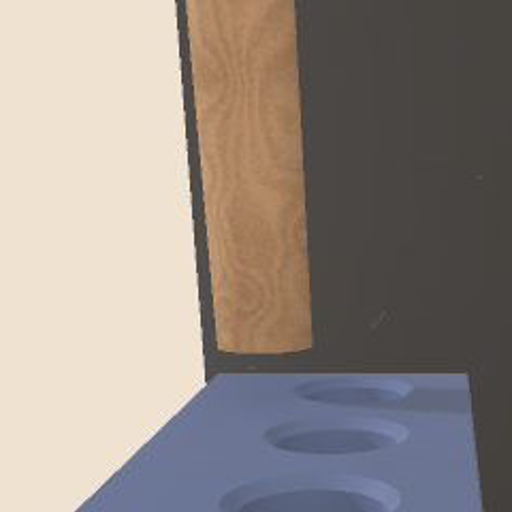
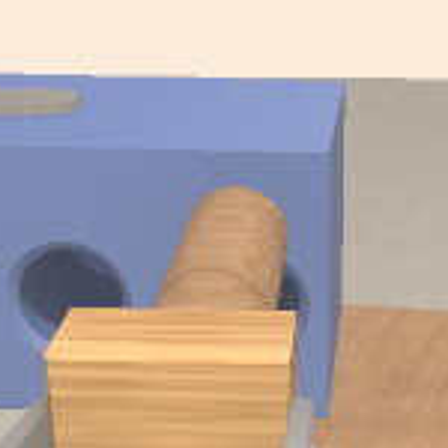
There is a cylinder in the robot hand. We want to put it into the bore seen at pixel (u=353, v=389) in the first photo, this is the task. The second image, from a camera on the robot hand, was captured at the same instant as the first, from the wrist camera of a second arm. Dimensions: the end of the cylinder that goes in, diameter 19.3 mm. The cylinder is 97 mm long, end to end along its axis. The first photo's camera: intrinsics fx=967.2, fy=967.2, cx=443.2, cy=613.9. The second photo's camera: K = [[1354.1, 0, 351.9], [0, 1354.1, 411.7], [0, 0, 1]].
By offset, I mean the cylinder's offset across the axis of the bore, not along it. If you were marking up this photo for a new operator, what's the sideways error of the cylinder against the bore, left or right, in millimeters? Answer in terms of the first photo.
Left, 17.6 mm
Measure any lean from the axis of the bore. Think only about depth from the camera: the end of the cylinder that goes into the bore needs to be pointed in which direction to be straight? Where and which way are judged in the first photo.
Away from the camera
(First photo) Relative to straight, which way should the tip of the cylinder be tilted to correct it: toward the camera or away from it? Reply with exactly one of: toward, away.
away
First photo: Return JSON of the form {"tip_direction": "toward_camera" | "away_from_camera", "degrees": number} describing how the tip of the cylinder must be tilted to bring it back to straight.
{"tip_direction": "away_from_camera", "degrees": 2}
